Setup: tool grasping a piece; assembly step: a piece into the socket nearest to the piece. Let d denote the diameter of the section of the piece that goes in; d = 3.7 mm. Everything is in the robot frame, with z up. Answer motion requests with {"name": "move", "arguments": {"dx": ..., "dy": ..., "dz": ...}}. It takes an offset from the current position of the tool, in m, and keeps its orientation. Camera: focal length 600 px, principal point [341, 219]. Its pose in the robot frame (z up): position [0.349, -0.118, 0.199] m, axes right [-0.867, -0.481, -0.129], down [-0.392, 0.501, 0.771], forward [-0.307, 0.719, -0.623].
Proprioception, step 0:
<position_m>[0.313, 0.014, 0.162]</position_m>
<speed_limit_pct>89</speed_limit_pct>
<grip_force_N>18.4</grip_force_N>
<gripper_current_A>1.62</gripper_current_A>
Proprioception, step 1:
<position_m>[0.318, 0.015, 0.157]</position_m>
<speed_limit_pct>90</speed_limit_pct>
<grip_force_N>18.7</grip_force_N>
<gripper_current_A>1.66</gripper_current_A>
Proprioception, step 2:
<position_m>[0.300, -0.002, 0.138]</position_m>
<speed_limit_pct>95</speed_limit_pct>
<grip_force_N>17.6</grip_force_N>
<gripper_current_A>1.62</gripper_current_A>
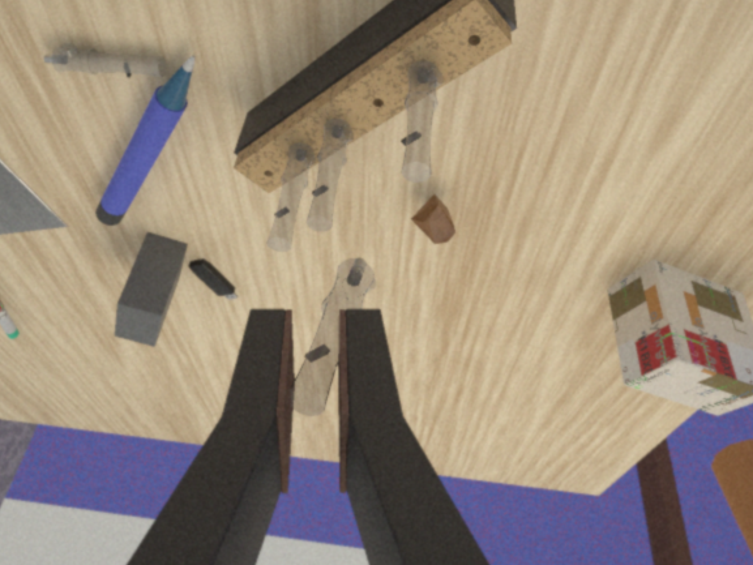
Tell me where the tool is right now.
[0.300, -0.002, 0.138]
